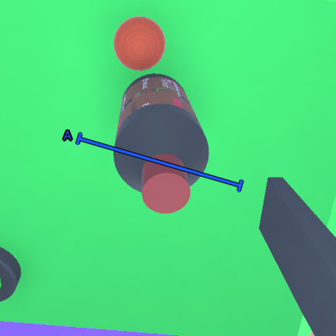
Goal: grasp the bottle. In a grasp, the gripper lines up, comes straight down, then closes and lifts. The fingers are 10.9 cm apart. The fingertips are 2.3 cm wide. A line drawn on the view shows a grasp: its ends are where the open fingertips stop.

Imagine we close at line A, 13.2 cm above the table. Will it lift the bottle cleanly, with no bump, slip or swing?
Yes
